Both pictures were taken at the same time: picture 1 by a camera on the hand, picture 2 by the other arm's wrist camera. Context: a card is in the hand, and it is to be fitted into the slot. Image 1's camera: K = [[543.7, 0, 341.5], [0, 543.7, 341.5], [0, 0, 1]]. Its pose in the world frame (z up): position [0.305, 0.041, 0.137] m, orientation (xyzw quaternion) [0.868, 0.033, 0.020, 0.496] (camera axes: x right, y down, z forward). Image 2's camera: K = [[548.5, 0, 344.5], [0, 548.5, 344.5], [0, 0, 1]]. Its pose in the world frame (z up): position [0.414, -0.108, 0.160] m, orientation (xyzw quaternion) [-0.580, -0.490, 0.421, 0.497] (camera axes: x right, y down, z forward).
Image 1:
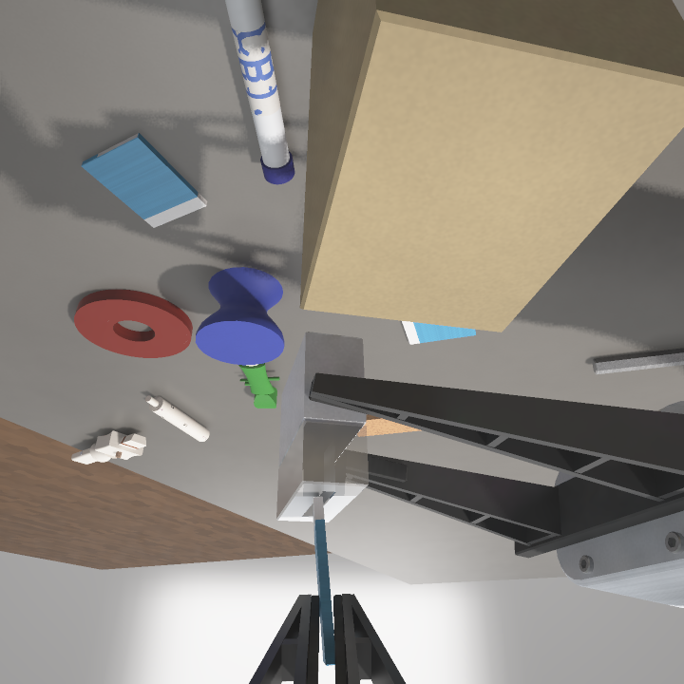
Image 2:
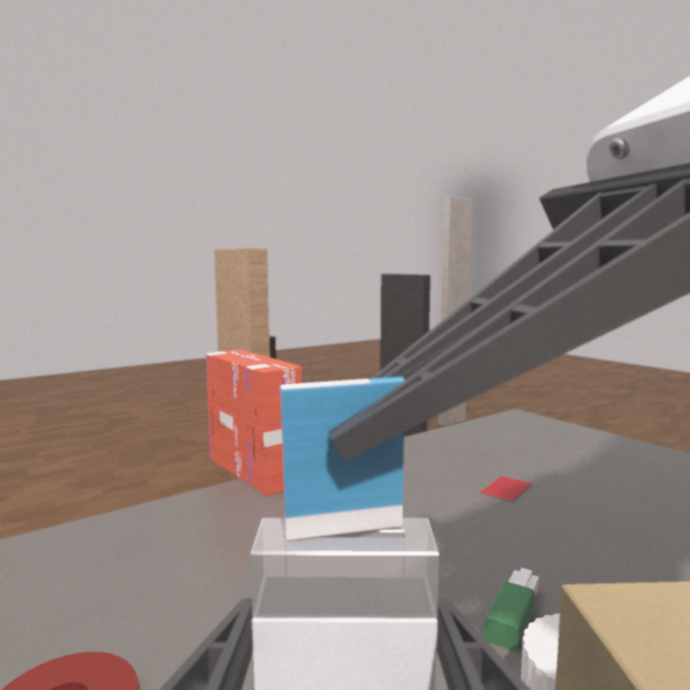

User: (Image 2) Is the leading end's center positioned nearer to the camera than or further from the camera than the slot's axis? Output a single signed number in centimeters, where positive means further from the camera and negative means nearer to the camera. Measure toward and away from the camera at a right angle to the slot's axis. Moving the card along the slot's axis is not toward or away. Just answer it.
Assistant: +0.01
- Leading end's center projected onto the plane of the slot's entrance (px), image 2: [344, 533]
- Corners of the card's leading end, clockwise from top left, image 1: [313, 496], [322, 495], [320, 518], [312, 518]
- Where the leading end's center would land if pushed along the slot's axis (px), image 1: [317, 505]
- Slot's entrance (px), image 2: [344, 533]
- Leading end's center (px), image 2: [344, 530]
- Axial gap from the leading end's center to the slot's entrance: 0.07 cm
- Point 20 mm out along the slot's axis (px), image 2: [344, 440]
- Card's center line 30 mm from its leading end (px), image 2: [343, 392]
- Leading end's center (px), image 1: [317, 508]
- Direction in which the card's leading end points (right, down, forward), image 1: [-0.10, -0.87, 0.48]
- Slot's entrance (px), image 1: [317, 505]
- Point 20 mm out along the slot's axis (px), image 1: [317, 597]
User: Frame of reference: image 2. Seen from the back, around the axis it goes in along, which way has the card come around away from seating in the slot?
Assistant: Counterclockwise
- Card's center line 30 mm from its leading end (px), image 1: [328, 652]
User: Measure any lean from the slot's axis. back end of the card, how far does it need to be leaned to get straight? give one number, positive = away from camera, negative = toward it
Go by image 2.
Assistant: +5°
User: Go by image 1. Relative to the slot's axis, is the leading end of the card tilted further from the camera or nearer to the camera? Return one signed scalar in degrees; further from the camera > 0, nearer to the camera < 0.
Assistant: -1
